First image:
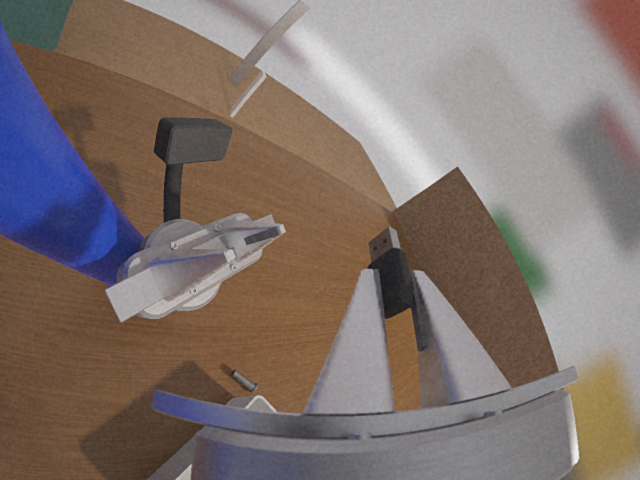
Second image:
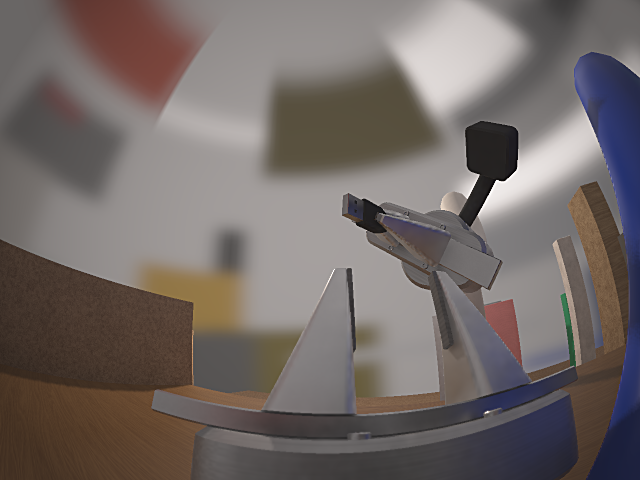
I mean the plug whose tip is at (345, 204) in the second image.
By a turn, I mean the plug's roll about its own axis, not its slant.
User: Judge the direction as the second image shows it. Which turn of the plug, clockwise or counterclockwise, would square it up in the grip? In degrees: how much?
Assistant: 31° clockwise

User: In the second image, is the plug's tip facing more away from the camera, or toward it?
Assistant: Toward
